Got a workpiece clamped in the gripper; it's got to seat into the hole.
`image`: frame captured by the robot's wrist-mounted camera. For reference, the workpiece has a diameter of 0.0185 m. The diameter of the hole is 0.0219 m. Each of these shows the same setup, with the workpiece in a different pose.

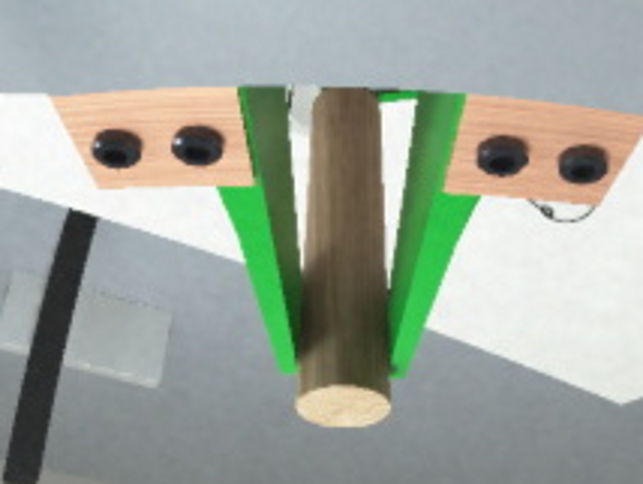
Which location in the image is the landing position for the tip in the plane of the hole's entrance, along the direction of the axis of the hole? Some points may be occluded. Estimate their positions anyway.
(346, 108)
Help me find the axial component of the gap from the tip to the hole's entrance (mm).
0.9 mm

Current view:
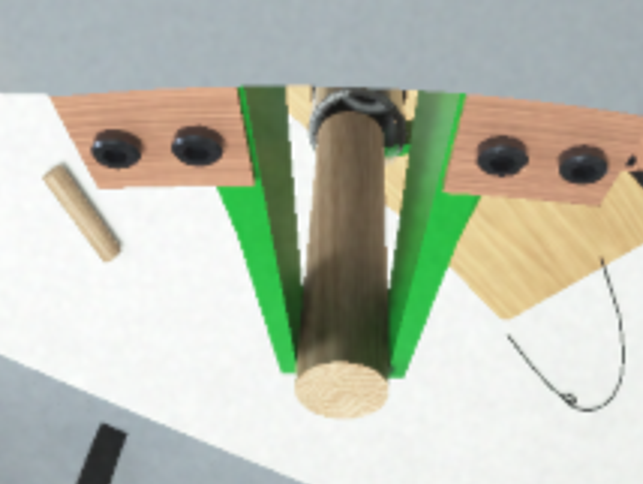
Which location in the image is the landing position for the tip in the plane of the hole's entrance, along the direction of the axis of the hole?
(350, 134)
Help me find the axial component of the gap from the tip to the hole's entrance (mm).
3.4 mm

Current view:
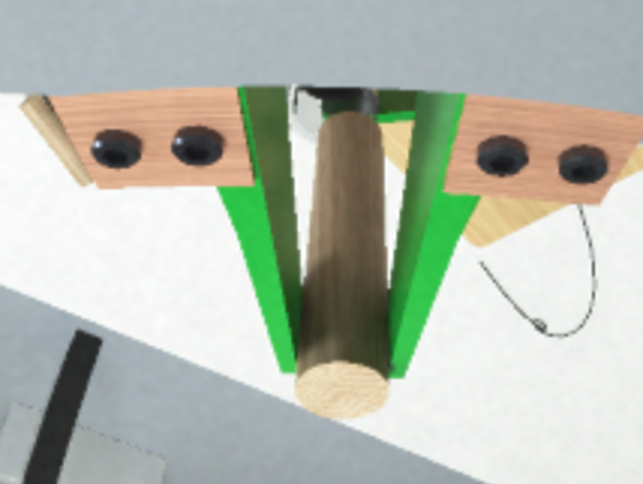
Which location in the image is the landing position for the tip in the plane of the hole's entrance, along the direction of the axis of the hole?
(351, 117)
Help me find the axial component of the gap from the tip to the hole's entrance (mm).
11.8 mm
